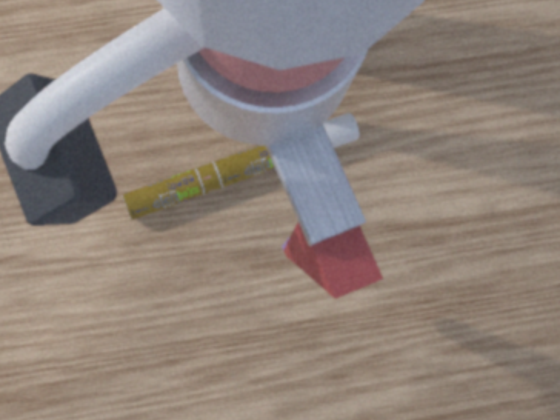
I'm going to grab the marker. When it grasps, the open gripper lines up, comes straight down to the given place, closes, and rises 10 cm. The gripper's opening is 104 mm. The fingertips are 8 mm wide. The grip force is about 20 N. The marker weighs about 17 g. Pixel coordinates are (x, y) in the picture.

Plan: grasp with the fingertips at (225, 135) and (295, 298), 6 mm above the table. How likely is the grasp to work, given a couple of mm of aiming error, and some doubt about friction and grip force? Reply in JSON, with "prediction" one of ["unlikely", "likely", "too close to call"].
{"prediction": "likely"}
